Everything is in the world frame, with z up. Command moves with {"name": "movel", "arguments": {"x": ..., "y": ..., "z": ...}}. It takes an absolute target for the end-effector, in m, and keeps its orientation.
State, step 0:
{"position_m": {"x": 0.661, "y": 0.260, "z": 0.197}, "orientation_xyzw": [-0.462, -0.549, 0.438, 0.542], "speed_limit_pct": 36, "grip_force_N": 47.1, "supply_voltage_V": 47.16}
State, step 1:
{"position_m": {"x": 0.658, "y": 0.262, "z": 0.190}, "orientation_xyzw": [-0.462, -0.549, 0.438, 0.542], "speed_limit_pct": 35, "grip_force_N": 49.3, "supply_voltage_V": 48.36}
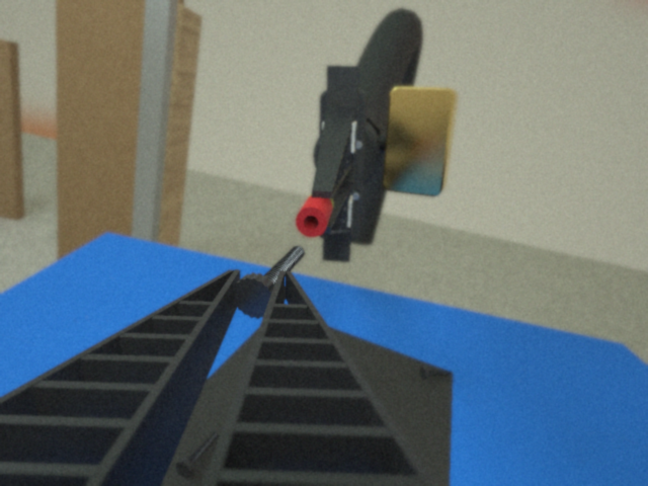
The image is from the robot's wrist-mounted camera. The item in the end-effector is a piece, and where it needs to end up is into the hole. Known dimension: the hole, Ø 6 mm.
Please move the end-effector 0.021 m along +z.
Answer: {"name": "movel", "arguments": {"x": 0.658, "y": 0.262, "z": 0.211}}

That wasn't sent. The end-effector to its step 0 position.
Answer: {"name": "movel", "arguments": {"x": 0.661, "y": 0.260, "z": 0.197}}
